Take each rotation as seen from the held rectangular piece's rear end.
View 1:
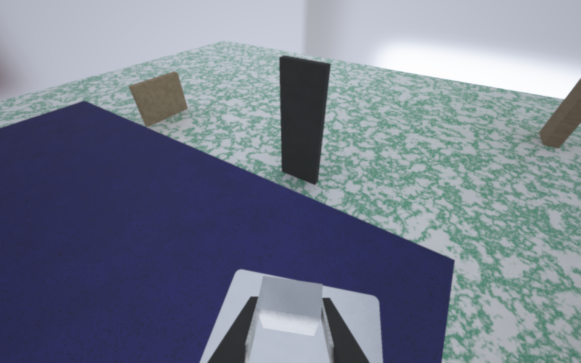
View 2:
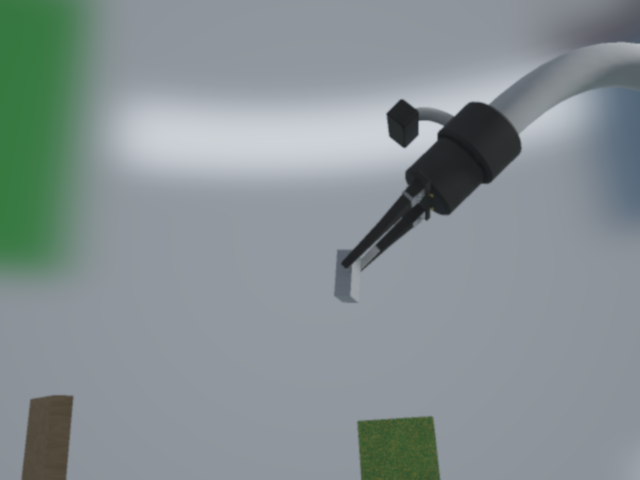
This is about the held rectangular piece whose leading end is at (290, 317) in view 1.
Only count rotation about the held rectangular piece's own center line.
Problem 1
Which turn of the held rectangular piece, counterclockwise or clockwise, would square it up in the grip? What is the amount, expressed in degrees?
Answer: 7.1° counterclockwise
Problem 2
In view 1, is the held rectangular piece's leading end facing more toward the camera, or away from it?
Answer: Away
